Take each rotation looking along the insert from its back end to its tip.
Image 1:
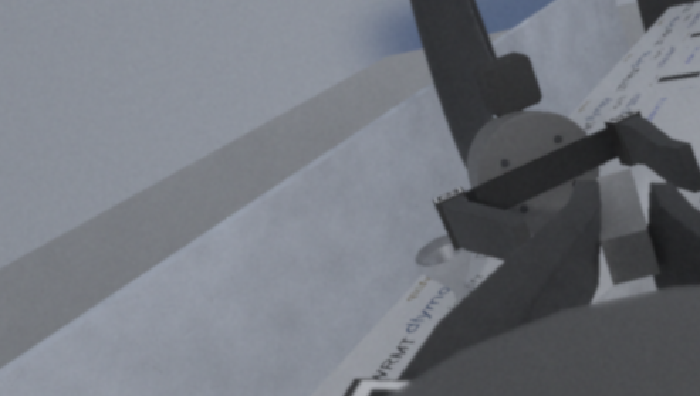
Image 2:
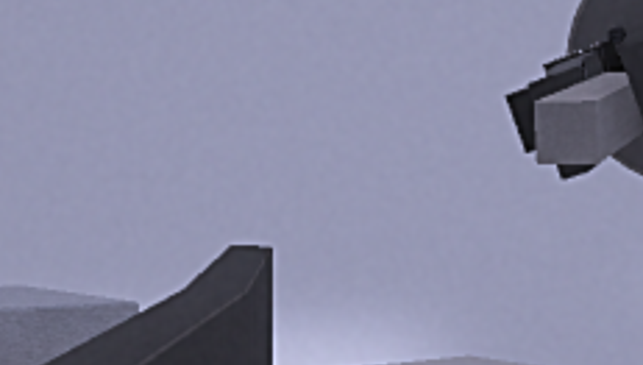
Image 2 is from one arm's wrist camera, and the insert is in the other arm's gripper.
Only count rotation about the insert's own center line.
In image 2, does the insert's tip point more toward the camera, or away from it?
Toward
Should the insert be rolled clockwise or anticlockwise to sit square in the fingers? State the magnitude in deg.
Clockwise, 18.0°
